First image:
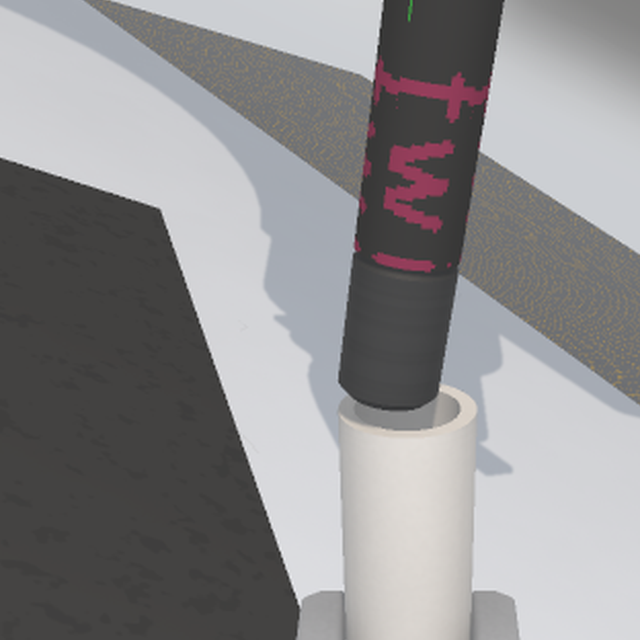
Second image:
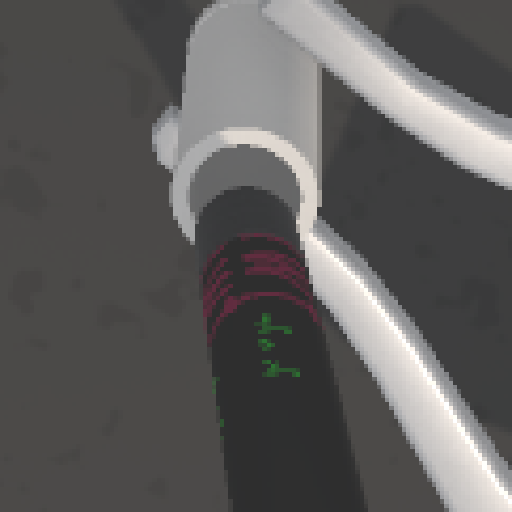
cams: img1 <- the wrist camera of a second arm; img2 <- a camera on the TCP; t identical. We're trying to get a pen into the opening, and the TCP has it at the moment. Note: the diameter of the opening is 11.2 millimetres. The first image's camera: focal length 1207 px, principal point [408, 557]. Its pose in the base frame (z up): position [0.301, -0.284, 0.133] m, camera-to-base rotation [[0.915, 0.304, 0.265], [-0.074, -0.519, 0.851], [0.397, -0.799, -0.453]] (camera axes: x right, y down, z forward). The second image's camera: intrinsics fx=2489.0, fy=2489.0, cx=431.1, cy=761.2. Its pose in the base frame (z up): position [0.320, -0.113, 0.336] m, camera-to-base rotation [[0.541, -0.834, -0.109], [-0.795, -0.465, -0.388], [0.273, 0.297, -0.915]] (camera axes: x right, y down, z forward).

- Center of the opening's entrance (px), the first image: [407, 408]
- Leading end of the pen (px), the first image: [387, 393]
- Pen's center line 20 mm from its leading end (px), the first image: [415, 198]
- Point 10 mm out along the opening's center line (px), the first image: [407, 316]
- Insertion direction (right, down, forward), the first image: [0.00, 0.85, 0.52]
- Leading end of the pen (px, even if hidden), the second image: [245, 234]
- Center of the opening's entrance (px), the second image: [245, 198]
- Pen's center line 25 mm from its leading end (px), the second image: [263, 326]
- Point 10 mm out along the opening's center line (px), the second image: [242, 242]
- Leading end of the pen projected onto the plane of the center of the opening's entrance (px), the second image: [246, 223]
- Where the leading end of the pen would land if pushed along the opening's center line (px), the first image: [387, 415]
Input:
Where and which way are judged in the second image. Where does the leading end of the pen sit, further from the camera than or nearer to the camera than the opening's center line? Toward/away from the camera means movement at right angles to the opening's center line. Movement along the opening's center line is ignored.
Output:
Further
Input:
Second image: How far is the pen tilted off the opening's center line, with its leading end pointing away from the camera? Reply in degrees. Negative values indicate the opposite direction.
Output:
+7
